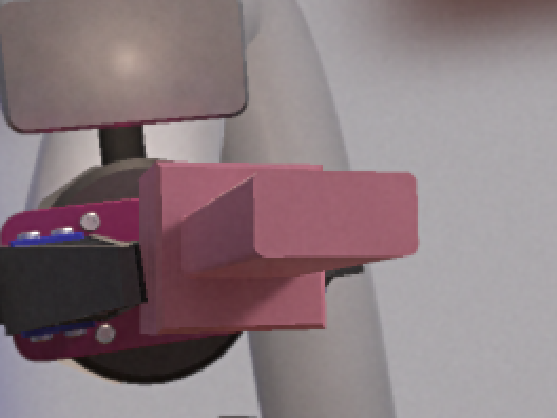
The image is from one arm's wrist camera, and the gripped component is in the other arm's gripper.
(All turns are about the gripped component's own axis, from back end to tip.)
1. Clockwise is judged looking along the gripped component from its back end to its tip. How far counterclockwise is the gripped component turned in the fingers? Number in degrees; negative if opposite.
7
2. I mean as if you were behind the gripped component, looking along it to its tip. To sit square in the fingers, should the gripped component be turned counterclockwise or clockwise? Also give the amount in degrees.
clockwise, 7°
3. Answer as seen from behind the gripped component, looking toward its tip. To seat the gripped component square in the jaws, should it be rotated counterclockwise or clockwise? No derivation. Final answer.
clockwise
